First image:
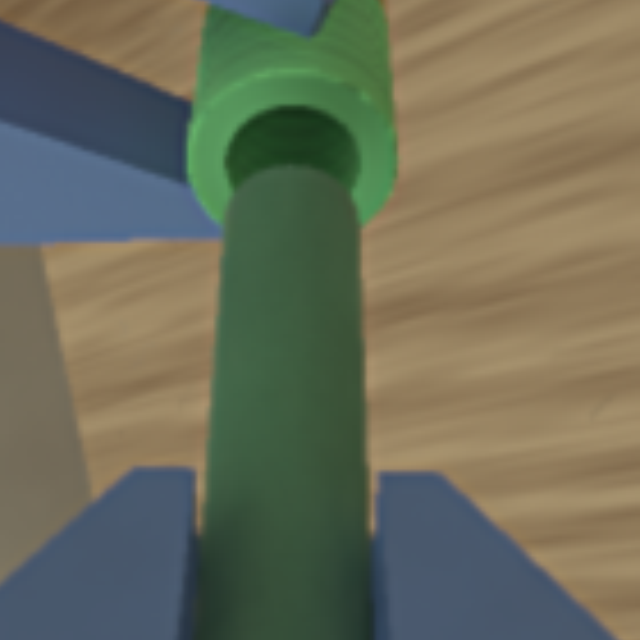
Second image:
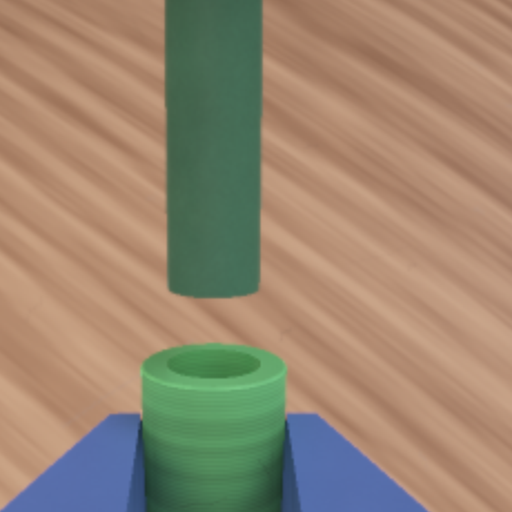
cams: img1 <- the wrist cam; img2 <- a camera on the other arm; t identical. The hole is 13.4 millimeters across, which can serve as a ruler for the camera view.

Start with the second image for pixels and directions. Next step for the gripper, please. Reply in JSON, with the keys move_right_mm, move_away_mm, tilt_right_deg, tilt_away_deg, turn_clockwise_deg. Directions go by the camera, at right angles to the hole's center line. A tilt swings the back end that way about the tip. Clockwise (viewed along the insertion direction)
{"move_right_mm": 0.0, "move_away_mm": 0.0, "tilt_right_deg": 0, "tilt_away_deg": 0, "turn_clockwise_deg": 0}
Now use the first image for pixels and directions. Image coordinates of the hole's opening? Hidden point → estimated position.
[292, 163]
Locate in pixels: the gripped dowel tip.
[291, 224]
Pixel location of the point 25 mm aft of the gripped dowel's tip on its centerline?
[288, 389]
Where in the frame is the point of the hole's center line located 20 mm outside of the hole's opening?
[290, 279]
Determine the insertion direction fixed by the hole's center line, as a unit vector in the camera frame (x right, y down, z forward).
[0.00, -0.69, 0.72]
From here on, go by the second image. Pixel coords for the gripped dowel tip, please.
[213, 287]
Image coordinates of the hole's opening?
[213, 363]
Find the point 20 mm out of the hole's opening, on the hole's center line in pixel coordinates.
[213, 223]
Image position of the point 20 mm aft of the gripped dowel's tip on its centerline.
[213, 142]
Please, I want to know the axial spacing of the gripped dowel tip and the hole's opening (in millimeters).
11.0
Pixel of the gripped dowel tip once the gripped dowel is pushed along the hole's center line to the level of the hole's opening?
[213, 363]
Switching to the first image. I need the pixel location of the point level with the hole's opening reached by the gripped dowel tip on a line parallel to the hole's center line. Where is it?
[292, 163]
